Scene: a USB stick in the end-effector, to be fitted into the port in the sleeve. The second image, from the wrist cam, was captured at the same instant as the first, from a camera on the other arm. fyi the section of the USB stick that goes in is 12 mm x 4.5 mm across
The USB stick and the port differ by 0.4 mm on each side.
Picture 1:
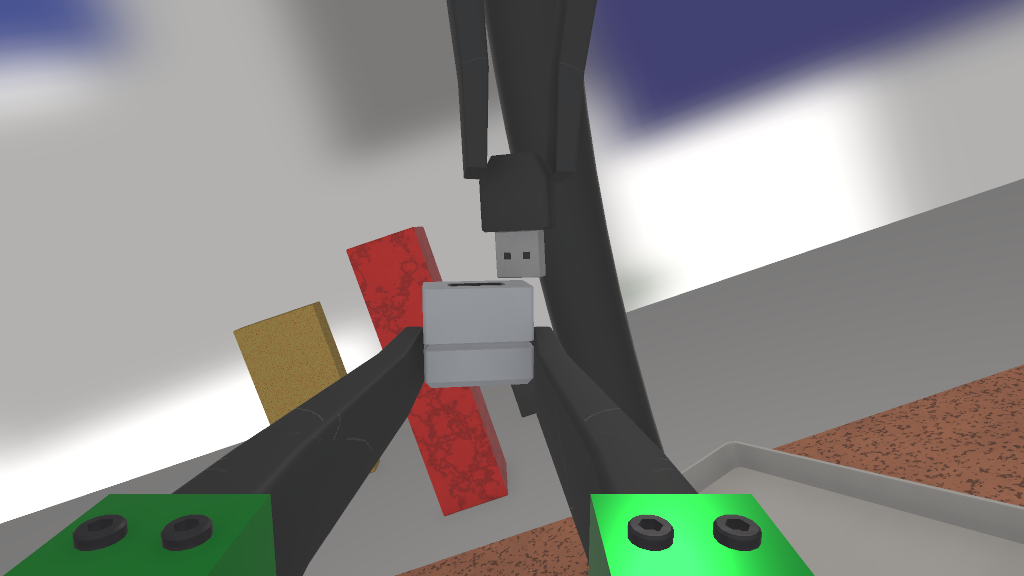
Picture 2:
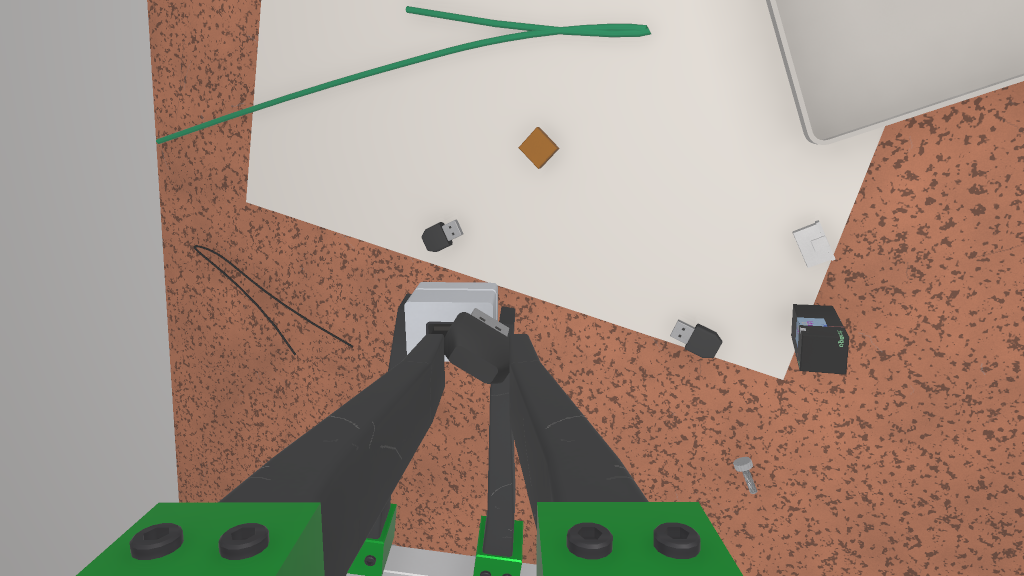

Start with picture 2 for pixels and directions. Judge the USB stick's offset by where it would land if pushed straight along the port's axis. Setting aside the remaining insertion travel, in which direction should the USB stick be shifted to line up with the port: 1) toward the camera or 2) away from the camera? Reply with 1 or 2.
2

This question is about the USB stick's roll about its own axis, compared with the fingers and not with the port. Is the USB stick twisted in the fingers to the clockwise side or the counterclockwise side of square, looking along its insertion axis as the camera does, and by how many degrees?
the clockwise side, 31 degrees

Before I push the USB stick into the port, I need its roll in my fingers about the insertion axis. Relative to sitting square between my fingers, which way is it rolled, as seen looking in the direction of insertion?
Clockwise

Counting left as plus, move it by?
10.4 mm

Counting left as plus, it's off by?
-10.4 mm

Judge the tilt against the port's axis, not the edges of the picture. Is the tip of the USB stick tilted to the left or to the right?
The tip is tilted to the right.

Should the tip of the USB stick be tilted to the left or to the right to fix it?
The tip should be tilted to the left.

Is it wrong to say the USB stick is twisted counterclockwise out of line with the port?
Yes

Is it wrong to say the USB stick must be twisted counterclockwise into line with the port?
No

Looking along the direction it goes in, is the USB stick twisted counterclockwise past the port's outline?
No.
